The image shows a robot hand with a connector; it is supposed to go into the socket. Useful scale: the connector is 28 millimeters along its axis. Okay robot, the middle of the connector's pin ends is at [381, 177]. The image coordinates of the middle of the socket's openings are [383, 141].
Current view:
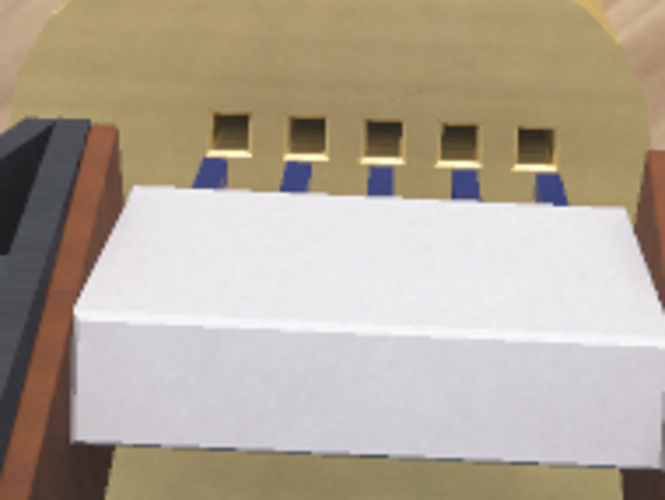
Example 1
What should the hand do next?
It's lined up and straight, so push it straight in.
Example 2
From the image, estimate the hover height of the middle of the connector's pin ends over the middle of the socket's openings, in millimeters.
8.1
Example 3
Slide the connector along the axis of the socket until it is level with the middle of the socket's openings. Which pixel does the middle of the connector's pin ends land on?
[383, 135]
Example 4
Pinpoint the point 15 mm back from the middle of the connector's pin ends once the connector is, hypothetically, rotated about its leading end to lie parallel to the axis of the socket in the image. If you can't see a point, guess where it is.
[376, 277]
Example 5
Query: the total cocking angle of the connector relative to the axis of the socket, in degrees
0
